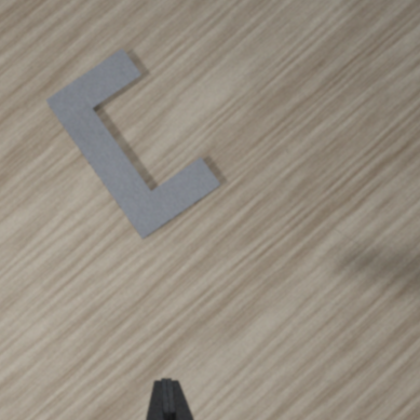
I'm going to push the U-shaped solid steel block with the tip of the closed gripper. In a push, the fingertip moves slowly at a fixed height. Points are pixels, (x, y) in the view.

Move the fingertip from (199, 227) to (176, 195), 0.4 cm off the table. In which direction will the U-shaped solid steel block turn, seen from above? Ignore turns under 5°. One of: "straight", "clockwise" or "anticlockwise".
straight
